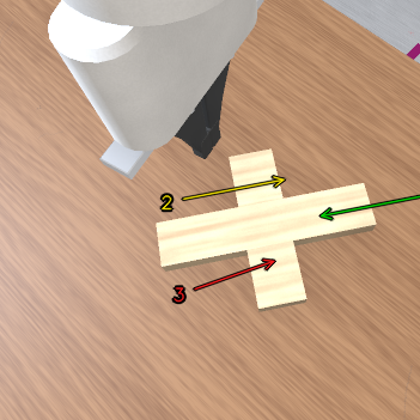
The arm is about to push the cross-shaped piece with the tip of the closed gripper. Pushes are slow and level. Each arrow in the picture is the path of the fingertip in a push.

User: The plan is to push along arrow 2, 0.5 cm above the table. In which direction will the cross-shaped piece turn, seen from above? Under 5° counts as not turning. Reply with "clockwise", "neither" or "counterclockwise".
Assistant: clockwise
